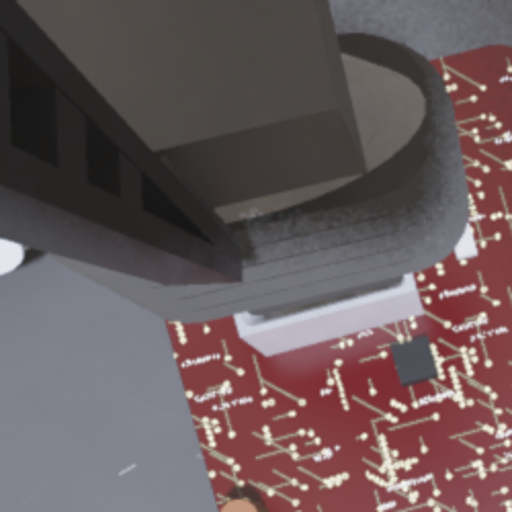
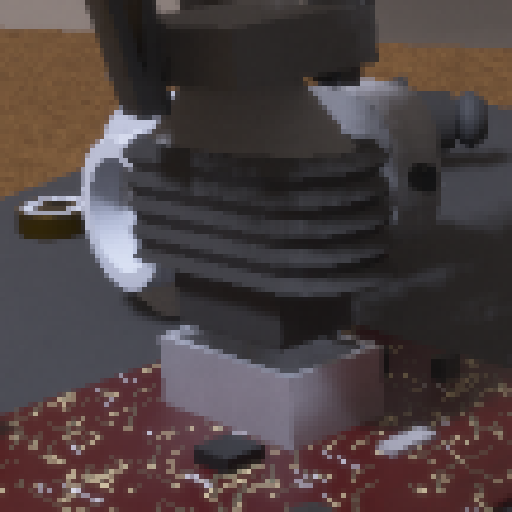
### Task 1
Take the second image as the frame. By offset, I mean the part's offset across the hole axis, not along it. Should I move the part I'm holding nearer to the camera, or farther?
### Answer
I should move it farther.

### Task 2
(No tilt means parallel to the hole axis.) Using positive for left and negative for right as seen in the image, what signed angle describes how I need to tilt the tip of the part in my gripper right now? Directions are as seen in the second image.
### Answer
2°

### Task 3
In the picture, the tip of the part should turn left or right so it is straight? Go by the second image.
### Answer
left

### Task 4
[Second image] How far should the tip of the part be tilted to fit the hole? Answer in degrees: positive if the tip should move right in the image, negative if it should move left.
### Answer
-2°

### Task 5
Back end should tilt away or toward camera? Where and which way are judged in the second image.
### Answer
toward

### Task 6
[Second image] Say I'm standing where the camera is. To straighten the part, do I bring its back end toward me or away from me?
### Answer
Toward
